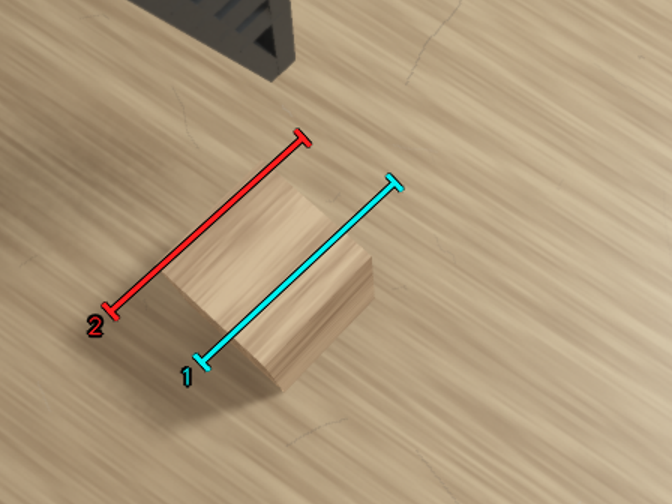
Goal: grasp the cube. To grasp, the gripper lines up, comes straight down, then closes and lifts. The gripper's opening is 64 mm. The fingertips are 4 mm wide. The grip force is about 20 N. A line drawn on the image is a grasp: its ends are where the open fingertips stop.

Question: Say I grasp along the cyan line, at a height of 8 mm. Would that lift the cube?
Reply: Yes.
